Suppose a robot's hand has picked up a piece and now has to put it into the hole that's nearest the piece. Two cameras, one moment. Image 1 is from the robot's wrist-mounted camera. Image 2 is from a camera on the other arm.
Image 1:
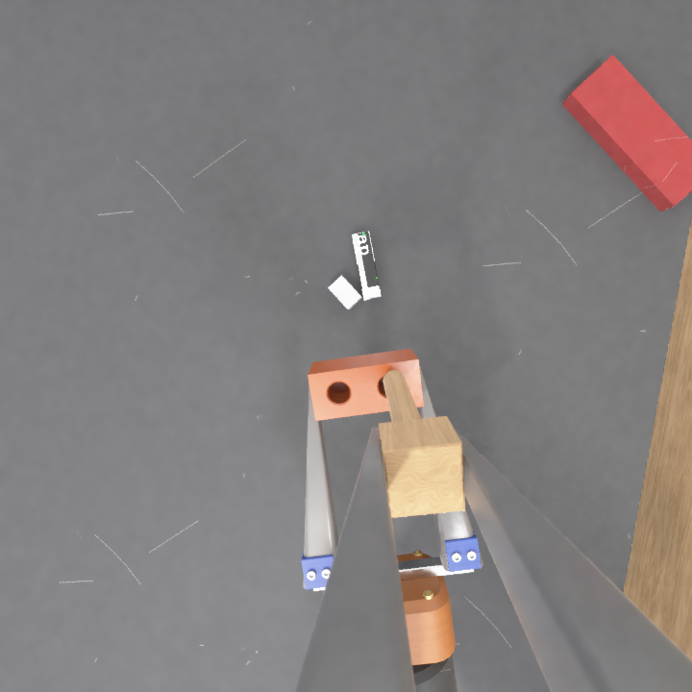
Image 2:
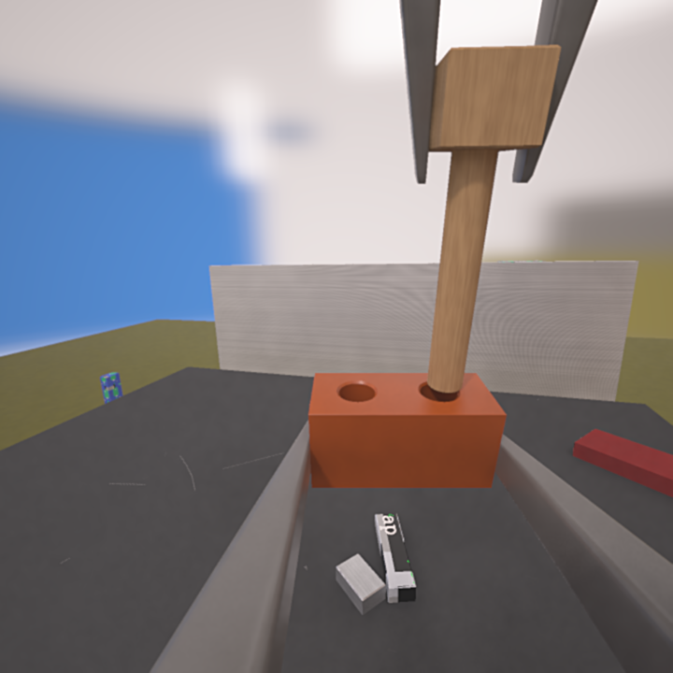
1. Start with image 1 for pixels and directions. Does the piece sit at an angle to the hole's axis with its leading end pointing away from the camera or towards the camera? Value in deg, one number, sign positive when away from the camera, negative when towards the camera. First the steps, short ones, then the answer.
Leading end at (394, 380)
50 mm back along its center line: (408, 426)
If it were straight, that would be at (408, 419)
The difference has a component of 6.2 px away from the camera
At about 2.57 px/mm, that's 6.2 / 2.57 = 2.4 mm
Its back end leans asin(2.4 / 50) = 3° that way, so its leading end points towards the camera
Final answer: -3
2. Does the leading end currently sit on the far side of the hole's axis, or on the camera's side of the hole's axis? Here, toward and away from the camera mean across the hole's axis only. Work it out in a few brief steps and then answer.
Image 1: leading end at (394, 380), hole at (389, 386)
Image 2: leading end at (444, 382), hole at (438, 390)
Let g be the gap along the axis, d the offset away from image 1's camera, and s the offset to the right in image 1
s ≈ 3.0 mm
In image 1 it looks -2.1 mm out along the axis: 0.31 g + 0.95 d - 0.02 s = -2.1
In image 2 it looks 2.8 mm out along the axis: 0.87 g - 0.44 d + 0.24 s = 2.8
Solving: g = 1.1 mm, d = -2.5 mm
Final answer: Camera's side
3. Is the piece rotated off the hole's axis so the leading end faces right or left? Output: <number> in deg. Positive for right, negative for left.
+1
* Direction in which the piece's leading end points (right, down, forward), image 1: [0.00, -0.24, 0.97]
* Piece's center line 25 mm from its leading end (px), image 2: (454, 310)
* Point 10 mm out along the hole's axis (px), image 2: (442, 362)
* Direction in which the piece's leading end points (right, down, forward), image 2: [0.01, 0.90, 0.43]
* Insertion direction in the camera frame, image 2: [0.00, 0.92, 0.38]
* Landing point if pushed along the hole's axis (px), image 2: (444, 386)
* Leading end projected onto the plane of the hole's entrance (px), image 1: (393, 379)
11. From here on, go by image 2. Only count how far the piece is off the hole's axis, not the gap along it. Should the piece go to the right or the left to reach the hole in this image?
The left
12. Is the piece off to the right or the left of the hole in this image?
The right
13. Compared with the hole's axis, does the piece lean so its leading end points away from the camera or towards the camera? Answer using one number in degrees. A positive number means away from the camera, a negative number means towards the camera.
+3
